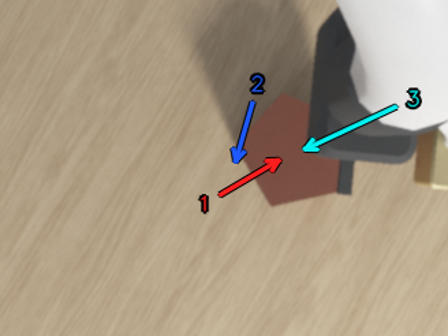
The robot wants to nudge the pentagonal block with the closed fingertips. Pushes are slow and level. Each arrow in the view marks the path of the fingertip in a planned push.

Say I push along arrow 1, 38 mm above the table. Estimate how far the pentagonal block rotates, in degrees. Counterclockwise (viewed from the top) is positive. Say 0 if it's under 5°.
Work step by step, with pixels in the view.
The push goes from [220, 194] to [278, 160].
In the view, it goes mostly right.
The center of mass is at [292, 151].
The push's line passes through the center of mass.
Pushing right, through the center of mass, slides it with almost no turn.
Answer: 0
